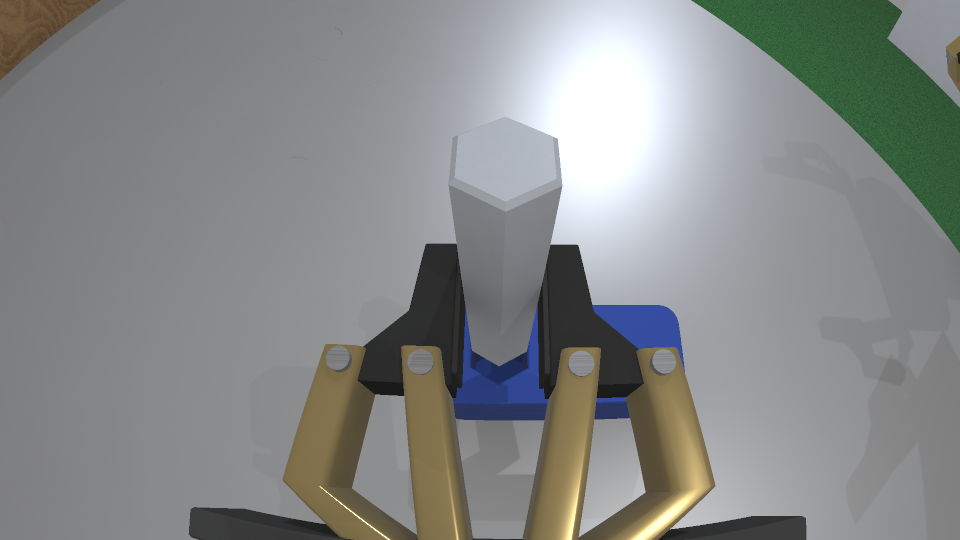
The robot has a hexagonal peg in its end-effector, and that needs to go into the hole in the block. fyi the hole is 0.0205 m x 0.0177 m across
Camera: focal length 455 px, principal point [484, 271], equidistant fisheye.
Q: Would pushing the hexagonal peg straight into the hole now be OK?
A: Yes. It's lined up and straight, so guide it straight in.
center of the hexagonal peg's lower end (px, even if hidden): [499, 337]
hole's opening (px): [499, 351]
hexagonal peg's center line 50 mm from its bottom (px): [502, 249]
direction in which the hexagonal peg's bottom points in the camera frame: [0.02, 0.46, 0.89]
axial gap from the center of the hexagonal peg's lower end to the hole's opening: 13.5 mm
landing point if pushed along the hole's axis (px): [499, 351]
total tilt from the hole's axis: 0°
